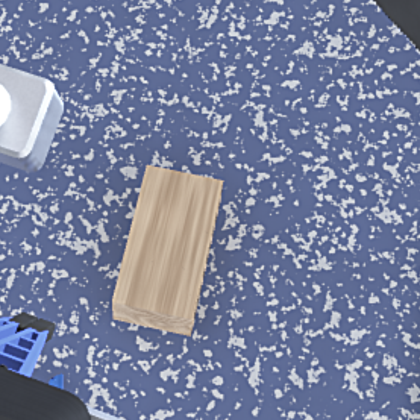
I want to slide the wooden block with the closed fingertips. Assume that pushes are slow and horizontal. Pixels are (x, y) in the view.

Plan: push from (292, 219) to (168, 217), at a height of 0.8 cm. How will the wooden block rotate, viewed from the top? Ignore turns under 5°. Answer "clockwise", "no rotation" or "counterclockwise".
counterclockwise
